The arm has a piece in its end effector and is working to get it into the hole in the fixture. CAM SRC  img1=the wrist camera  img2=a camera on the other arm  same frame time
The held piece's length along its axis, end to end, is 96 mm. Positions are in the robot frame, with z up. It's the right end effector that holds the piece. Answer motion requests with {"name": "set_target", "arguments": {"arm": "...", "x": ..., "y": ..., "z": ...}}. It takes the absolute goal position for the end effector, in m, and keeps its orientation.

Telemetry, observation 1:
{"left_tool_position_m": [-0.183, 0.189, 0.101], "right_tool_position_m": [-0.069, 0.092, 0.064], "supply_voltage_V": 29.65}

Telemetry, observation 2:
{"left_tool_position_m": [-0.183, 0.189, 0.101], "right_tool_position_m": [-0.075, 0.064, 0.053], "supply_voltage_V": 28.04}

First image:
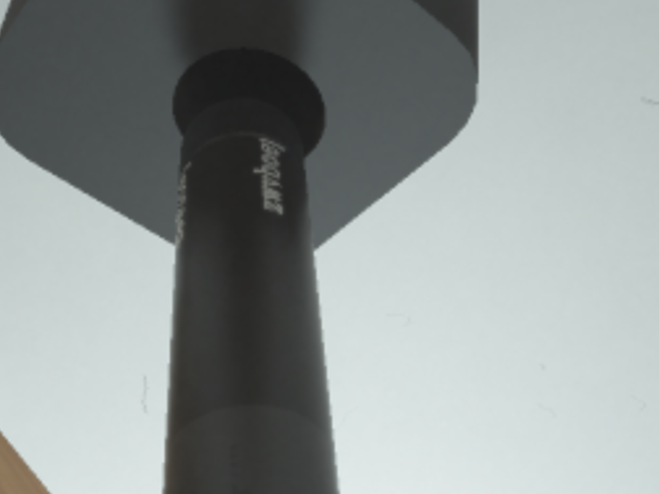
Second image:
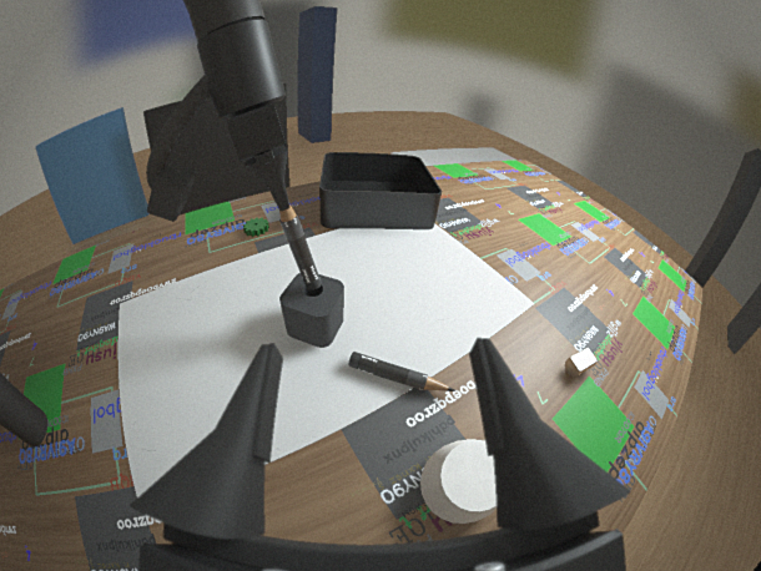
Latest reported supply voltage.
28.04 V
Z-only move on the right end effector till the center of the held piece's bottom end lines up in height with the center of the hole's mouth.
{"name": "set_target", "arguments": {"arm": "right", "x": -0.075, "y": 0.064, "z": 0.048}}
